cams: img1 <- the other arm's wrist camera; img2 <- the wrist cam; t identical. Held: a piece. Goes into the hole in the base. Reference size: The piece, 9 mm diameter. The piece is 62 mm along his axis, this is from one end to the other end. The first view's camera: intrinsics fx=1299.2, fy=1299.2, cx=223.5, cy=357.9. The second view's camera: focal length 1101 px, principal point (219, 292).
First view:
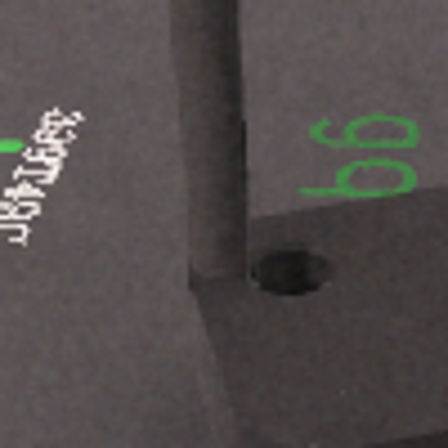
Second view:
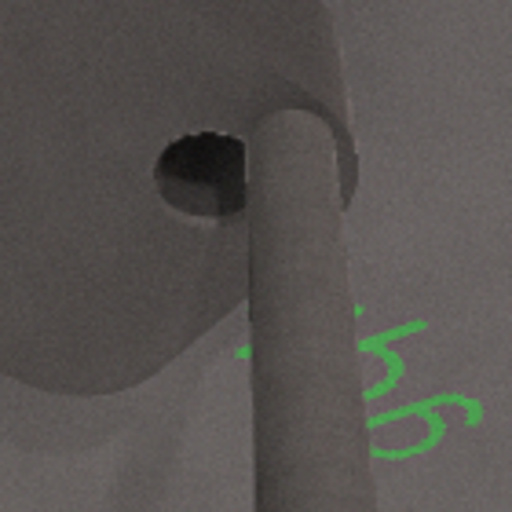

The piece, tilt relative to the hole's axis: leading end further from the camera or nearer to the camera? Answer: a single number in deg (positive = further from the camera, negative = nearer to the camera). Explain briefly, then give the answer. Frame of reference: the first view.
If it were straight, the piece would be seen about 55° from end-on
It's seen about 55° from end-on
Its tail end leans 55 - 55 = 0°
Answer: 0

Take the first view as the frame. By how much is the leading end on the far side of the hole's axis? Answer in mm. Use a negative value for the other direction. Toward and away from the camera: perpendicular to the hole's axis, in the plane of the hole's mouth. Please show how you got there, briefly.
The first view: leading end at (221, 259), hole at (291, 268)
The second view: leading end at (289, 146), hole at (209, 181)
Let g be the gap along the axis, d the offset away from the first view's camera, and s the offset to the right in the first view
s ≈ -10.1 mm
In the first view it looks 1.5 mm out along the axis: 0.81 g + 0.58 d + 0.02 s = 1.5
In the second view it looks 8.1 mm across the axis (right is positive): 0.64 d - 0.77 s = 8.1
Solving: g = 1.7 mm, d = 0.5 mm
Answer: +0.5

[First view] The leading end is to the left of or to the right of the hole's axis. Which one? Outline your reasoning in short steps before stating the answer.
Leading end at (221, 259), hole at (291, 268)
Gap along the axis ≈ 1.8 mm
Pushed straight in, it lands at (222, 269)
Its miss has a component of 69.4 px to the left
Scale that way ≈ 6.87 px/mm
Offset = 69.4 / 6.87 = 10.1 mm
Answer: Left

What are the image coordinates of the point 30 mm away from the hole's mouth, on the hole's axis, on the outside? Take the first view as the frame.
(286, 81)

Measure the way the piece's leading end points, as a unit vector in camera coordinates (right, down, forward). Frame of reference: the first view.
[0.06, 0.77, 0.64]

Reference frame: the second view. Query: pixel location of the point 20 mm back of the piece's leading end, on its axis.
(299, 287)

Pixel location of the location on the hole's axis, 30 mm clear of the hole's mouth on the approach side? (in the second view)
(206, 403)

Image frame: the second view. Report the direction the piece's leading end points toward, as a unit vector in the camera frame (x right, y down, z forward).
[0.00, -0.71, 0.70]

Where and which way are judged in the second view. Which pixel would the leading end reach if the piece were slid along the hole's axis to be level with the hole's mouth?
(288, 135)
